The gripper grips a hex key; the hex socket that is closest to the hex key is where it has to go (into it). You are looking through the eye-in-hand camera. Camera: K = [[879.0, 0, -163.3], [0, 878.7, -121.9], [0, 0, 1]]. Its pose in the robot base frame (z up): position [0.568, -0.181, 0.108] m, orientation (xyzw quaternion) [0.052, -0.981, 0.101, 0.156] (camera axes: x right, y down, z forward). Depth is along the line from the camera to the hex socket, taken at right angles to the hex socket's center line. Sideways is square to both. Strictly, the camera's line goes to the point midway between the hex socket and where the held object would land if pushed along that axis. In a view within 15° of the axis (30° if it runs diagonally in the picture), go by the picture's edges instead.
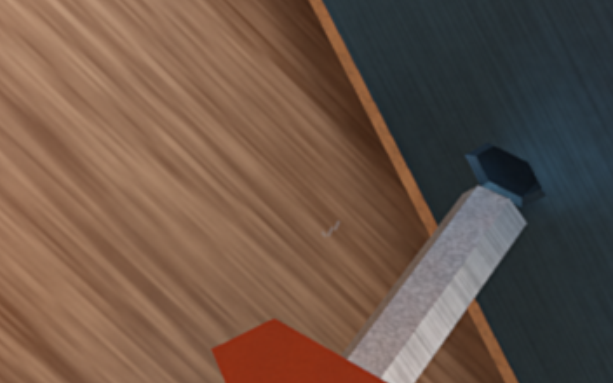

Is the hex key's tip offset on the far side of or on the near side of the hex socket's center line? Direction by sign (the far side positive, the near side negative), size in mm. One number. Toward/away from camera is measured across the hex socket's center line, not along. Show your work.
Tip at (495, 205), hex socket at (504, 174)
Gap along the axis ≈ 1.8 mm
Pushed straight in, it lands at (503, 198)
Its miss has a component of 19.0 px to the far side
Scale that way ≈ 5.5 px/mm
Offset = 19.0 / 5.5 = 3.5 mm
Answer: 3.5
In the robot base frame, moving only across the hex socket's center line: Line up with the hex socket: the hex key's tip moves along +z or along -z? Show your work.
Move toward the bottom of the picture ≈ -1.6 mm, along [-0.41, 0.65, 0.64]
Move to the far side ≈ -3.5 mm, along [-0.34, 0.54, -0.77]
z: -1.6 × 0.64 + -3.5 × -0.77 = 1.7 mm
Answer: +z
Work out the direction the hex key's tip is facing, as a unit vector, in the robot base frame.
[-0.76, -0.65, 0.00]
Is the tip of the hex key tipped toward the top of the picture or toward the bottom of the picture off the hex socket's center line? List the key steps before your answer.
Tip at (495, 205)
20 mm back along its center line: (410, 322)
If it were straight, that would be at (397, 301)
The difference has a component of 25.1 px toward the bottom of the picture
At about 11.2 px/mm, that's 25.1 / 11.2 = 2.2 mm
Its rear end leans asin(2.2 / 20) = 6° that way, so its tip points toward the top of the picture
Answer: up
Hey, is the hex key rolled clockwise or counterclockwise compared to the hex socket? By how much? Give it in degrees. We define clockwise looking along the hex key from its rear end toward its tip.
counterclockwise, 2°
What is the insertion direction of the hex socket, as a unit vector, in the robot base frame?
[-0.84, -0.54, 0.00]
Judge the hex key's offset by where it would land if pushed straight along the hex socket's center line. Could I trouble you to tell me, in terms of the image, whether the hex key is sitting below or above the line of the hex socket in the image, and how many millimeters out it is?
Below, 1.6 mm
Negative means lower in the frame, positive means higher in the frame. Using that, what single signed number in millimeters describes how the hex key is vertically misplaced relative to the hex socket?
-1.6 mm
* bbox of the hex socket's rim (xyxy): [474, 149, 536, 200]
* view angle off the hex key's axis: 56°
